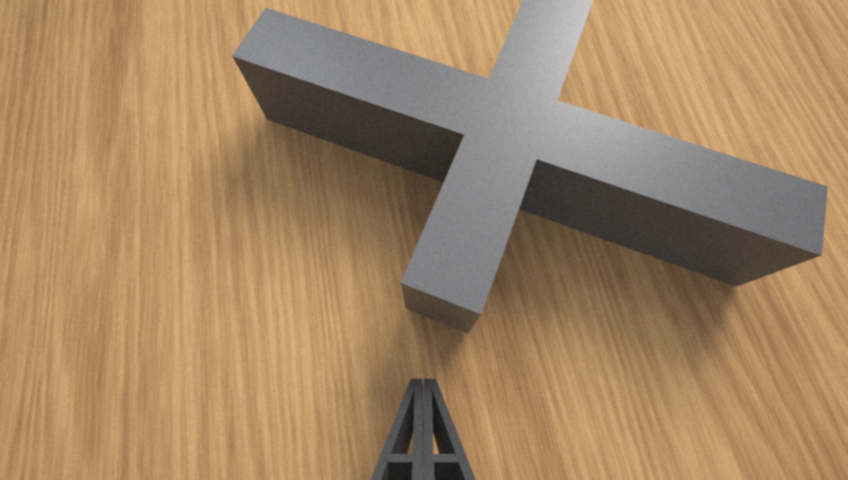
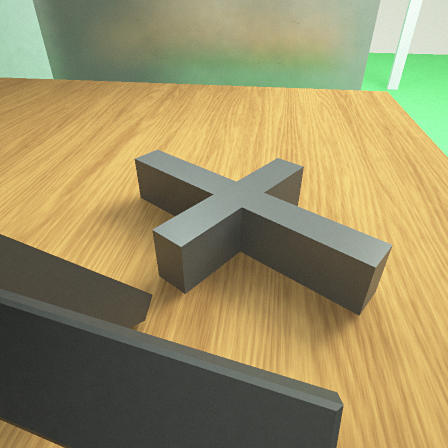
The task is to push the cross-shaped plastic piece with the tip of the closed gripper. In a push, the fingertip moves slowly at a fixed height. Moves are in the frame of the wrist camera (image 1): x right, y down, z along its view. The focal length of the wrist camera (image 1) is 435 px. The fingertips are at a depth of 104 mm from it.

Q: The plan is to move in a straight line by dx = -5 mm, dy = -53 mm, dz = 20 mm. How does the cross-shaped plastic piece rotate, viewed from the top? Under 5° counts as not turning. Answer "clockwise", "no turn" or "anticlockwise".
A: clockwise
